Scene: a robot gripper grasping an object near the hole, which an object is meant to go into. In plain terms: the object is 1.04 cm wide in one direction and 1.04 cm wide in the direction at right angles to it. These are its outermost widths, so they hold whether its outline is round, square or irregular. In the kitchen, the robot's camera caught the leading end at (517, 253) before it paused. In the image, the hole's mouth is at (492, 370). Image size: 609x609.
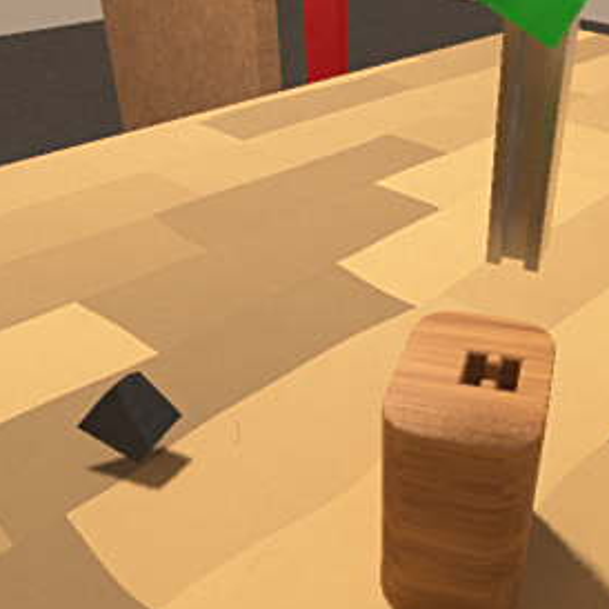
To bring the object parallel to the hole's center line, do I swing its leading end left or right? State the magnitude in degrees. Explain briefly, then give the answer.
Leading end at (517, 253)
30 mm back along its center line: (533, 110)
If it were straight, that would be at (534, 104)
The difference has a component of 1.2 px left
At about 5.7 px/mm, that's 1.2 / 5.7 = 0.2 mm
Its top leans asin(0.2 / 30) = 0° that way
=> 0 degrees
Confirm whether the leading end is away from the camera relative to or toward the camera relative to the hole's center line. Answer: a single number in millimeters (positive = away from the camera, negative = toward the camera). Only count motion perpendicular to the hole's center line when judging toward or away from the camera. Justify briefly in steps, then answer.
Leading end at (517, 253), hole at (492, 370)
Gap along the axis ≈ 27.3 mm
Pushed straight in, it lands at (504, 364)
Its miss has a component of 8.0 px away from the camera
Scale that way ≈ 2.68 px/mm
Offset = 8.0 / 2.68 = 3.0 mm
=> 3.0
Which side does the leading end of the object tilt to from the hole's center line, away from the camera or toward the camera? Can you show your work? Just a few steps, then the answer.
If it were straight, the object would be seen about 63° from end-on
It's seen about 57° from end-on
Its top leans 63 - 57 = 6° toward the camera, so its leading end points away from the camera
=> Away
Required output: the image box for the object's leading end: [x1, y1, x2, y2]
[486, 236, 548, 271]
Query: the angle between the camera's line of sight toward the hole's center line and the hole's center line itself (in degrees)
54
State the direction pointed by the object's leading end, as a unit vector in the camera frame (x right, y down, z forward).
[0.00, 0.78, 0.63]
